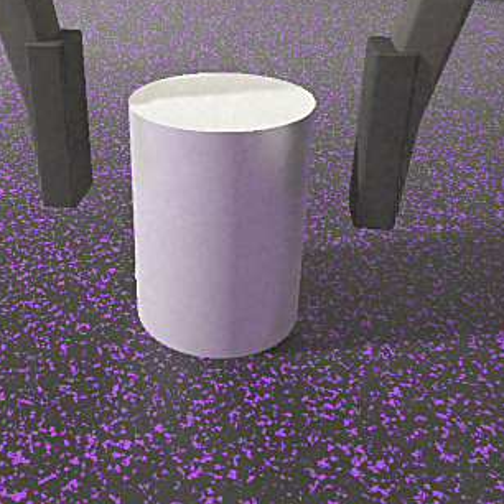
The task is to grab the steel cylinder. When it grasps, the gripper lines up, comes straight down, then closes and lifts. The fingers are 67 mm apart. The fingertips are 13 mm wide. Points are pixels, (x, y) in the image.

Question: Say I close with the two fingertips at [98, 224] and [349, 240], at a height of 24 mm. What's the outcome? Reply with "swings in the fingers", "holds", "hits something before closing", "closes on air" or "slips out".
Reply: holds
